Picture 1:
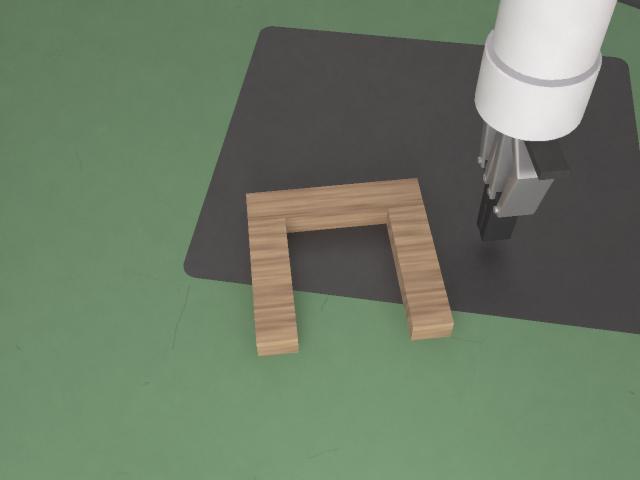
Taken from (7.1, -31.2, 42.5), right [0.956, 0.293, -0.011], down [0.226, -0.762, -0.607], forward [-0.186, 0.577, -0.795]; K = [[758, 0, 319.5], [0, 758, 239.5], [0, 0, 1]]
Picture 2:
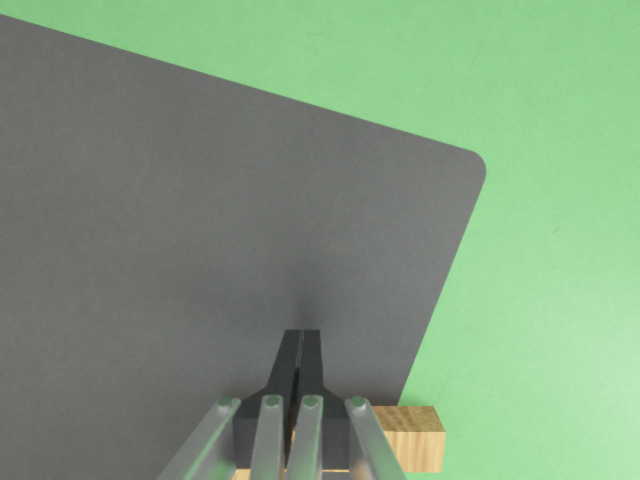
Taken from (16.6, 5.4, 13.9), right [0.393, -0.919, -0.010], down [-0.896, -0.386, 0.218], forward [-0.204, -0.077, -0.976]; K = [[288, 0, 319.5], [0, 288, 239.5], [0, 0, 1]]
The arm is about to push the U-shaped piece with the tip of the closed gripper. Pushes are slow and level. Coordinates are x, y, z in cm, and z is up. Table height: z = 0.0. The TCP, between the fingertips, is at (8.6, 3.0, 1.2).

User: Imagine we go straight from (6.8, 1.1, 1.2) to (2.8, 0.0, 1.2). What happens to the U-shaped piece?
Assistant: It slides along with almost no turn.
